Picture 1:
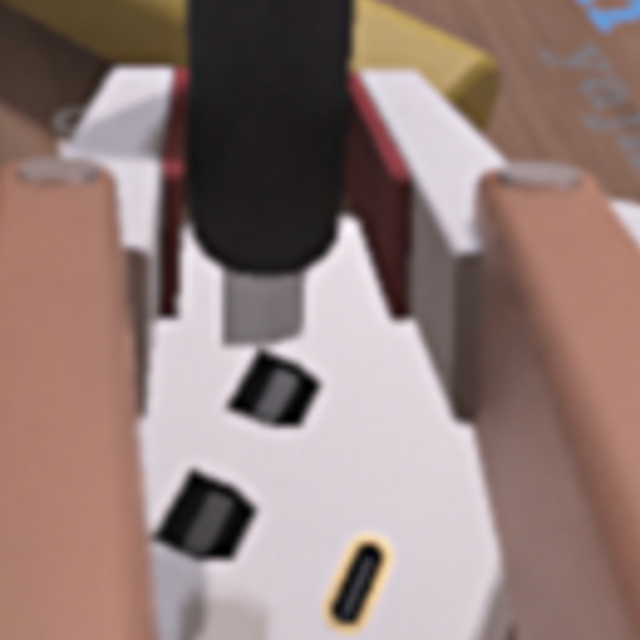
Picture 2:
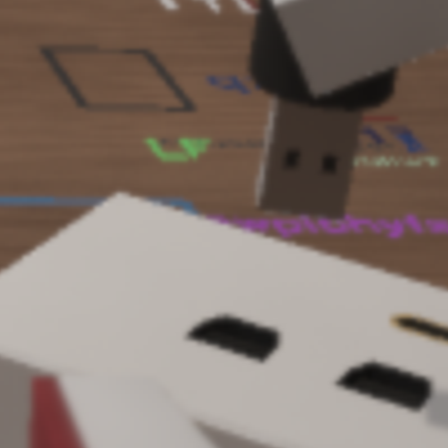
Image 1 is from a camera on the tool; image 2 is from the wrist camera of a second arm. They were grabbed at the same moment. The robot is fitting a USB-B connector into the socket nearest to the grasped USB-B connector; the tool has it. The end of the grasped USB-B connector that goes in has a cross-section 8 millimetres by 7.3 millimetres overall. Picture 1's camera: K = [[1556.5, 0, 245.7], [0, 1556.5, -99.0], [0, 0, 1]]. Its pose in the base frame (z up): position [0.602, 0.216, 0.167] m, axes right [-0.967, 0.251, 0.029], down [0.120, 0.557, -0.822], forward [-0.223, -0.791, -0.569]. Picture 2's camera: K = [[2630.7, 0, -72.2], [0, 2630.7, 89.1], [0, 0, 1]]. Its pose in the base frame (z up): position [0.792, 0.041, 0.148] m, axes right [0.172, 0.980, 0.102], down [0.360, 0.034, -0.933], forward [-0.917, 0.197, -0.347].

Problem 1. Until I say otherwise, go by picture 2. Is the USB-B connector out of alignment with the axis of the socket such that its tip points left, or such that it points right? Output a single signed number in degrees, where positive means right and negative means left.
-0.9
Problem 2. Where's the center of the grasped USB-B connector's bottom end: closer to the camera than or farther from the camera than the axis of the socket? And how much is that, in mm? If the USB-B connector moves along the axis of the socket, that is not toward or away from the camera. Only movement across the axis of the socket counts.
1.6 mm closer
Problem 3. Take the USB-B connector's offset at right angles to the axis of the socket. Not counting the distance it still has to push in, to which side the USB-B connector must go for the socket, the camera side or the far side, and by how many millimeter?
To the far side, 1.6 mm.
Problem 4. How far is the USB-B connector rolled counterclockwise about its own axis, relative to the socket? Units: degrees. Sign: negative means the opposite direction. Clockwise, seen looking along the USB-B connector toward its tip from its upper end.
25.2
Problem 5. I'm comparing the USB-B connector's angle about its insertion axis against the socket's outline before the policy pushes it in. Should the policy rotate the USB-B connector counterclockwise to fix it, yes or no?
No.
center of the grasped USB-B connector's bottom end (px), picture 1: [262, 312]
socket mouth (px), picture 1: [276, 391]
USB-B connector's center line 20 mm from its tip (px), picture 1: [266, 155]
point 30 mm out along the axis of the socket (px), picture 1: [290, 172]
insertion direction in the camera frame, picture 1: [-0.03, 0.82, 0.57]
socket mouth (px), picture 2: [238, 335]
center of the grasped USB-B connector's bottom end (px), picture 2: [297, 202]
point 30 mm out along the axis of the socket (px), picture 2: [283, 47]
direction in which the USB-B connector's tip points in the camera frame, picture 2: [-0.11, 0.92, 0.36]
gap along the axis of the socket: 15.5 mm
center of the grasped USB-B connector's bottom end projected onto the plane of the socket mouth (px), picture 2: [273, 349]
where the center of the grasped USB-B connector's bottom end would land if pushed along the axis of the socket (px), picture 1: [256, 420]
